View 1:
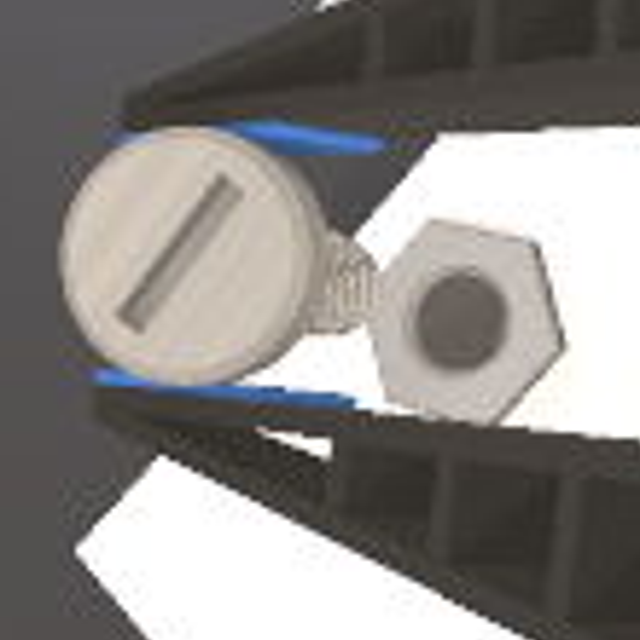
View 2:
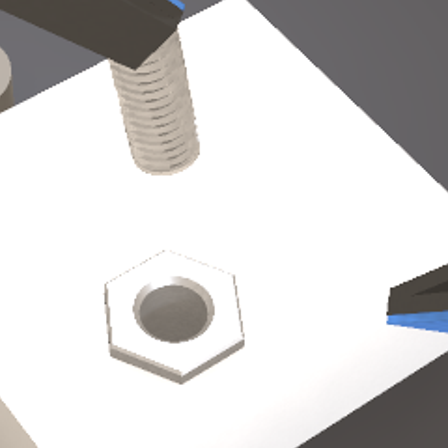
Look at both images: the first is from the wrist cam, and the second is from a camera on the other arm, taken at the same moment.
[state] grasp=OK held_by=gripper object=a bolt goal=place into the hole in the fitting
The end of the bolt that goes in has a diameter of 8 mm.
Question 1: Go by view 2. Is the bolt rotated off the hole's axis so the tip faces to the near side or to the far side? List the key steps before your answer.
Tip at (166, 151)
10 mm back along its center line: (152, 87)
If it were straight, that would be at (169, 90)
The difference has a component of 3.7 px to the far side
At about 7.03 px/mm, that's 3.7 / 7.03 = 0.5 mm
Its back end leans asin(0.5 / 10) = 3° that way, so its tip points to the near side
Answer: near side
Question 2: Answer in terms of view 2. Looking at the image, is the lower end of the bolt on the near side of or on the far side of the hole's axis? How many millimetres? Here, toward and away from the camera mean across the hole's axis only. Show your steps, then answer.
View 2: tip at (166, 151), hole at (173, 309)
View 1: tip at (332, 285), hole at (456, 322)
Let g be the gap along the axis, d the offset away from view 2's camera, and s the offset to the right in view 2
s ≈ -1.7 mm
In view 2 it looks 17.3 mm out along the axis: 0.57 g + 0.82 d + 0.01 s = 17.3
In view 1 it looks -1.3 mm across the axis (down is positive): 0.96 d + 0.3 s = -1.3
Solving: g = 31.6 mm, d = -0.8 mm
Answer: 0.8 mm to the near side
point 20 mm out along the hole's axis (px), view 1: (372, 309)
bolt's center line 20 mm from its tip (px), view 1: (267, 272)
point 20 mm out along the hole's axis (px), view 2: (178, 212)
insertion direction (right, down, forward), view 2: [0.00, 0.57, 0.82]
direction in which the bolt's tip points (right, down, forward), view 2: [0.18, 0.61, 0.77]
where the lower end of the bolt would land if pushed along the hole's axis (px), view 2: (160, 314)
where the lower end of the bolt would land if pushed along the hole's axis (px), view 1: (473, 309)
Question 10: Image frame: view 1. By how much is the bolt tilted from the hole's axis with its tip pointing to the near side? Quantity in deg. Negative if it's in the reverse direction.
-11
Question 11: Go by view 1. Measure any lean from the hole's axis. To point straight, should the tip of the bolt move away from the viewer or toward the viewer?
toward
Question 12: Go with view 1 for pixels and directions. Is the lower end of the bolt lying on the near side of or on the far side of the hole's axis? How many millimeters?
1.4 mm to the near side
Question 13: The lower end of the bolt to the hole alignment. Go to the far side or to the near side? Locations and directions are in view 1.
far side
